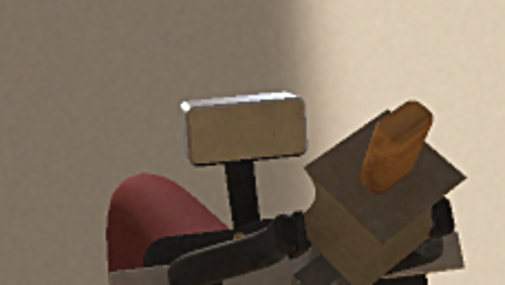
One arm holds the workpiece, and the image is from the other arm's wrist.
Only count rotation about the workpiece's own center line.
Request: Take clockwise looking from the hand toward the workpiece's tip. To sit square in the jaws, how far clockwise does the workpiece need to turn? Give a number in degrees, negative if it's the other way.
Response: -31
